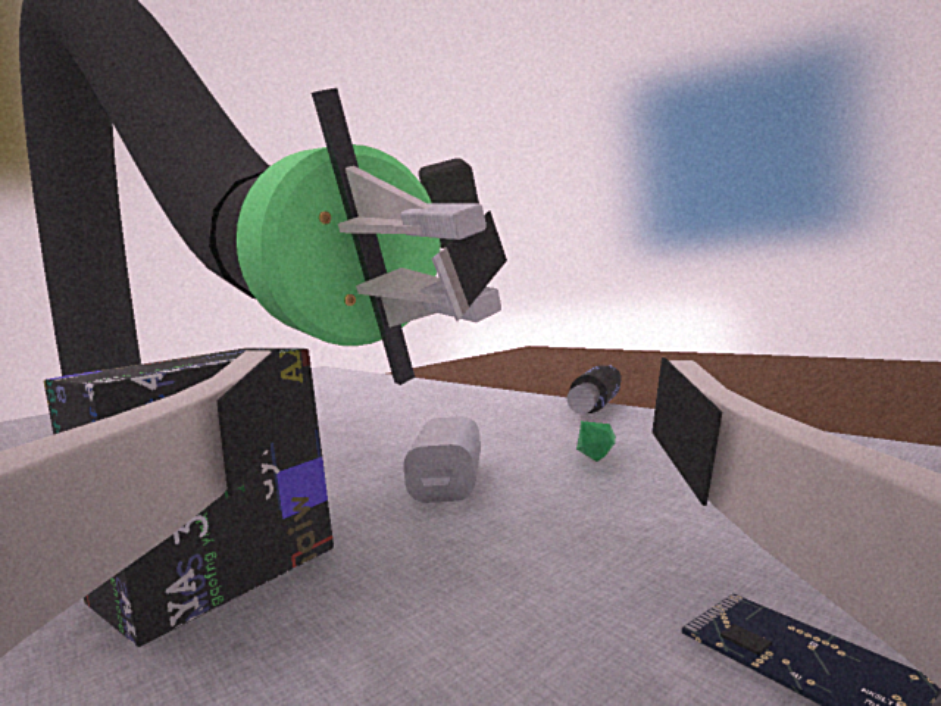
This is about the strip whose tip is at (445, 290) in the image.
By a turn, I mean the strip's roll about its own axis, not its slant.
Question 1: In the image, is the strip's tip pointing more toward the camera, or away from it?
toward

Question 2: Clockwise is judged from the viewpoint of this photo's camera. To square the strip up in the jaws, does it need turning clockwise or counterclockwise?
clockwise

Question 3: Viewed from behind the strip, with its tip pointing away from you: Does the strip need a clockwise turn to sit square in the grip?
no
